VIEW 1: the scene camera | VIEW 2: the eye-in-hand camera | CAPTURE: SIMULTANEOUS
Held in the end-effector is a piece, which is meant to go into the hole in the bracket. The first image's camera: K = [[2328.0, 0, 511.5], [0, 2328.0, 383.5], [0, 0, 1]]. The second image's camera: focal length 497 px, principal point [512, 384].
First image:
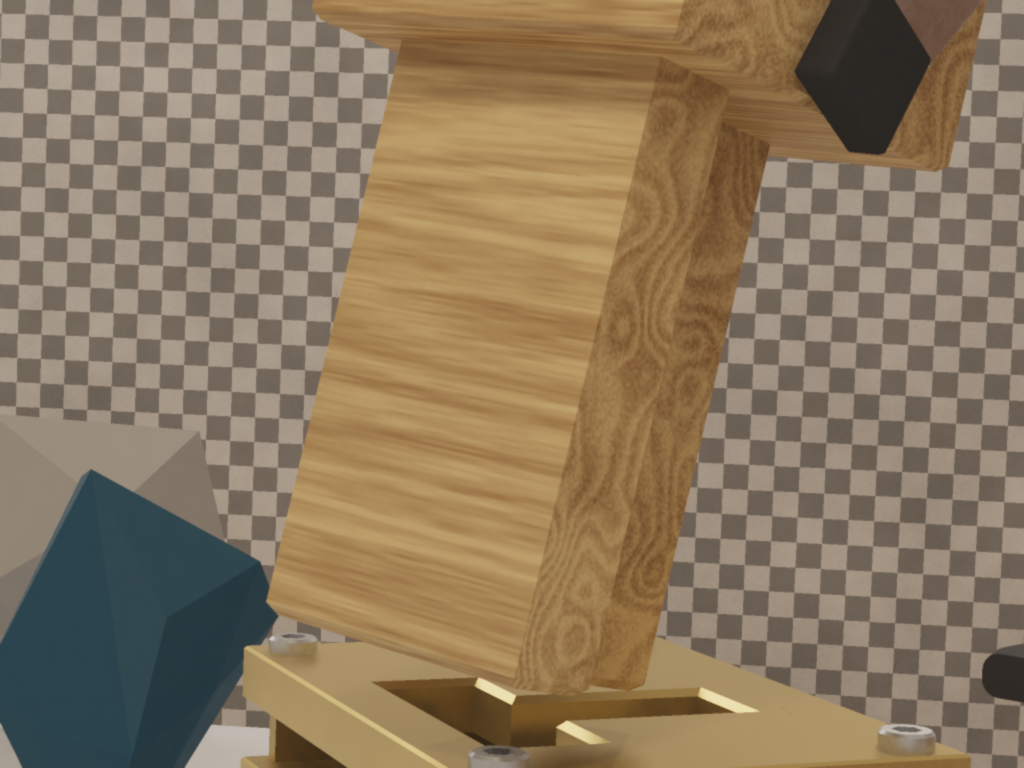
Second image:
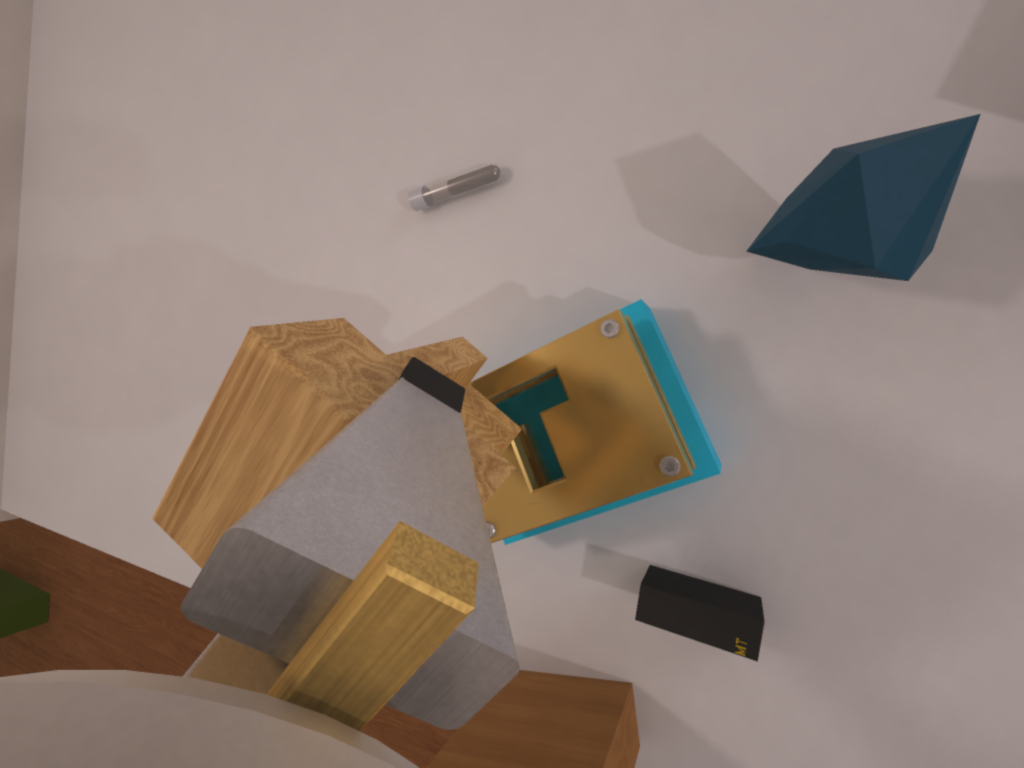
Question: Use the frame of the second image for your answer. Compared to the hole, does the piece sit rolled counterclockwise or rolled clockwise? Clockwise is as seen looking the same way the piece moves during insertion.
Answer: Counterclockwise

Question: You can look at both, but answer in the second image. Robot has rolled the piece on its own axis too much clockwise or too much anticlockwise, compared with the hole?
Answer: anticlockwise

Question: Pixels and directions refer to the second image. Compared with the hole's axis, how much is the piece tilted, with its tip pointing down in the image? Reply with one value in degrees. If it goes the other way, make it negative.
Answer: -12

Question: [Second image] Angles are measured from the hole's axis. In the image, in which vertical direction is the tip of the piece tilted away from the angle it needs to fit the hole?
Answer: Up

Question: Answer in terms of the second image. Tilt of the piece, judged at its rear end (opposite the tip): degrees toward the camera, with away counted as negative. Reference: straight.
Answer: 4°

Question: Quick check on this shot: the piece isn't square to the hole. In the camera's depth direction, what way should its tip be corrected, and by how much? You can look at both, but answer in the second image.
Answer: Toward the camera, 4°

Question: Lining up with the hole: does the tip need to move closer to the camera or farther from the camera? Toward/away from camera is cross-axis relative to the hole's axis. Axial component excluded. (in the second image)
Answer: Closer
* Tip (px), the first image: [496, 665]
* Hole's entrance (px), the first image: [582, 706]
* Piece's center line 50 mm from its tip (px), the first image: [593, 255]
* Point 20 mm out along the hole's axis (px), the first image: [588, 549]
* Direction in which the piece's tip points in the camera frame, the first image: [-0.23, 0.97, -0.05]
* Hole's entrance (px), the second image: [528, 435]
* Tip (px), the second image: [473, 407]
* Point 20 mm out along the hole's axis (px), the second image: [507, 440]
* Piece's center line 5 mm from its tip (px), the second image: [469, 410]
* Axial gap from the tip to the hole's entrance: 8.3 mm
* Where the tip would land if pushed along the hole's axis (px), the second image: [483, 407]
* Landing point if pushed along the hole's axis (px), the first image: [493, 735]
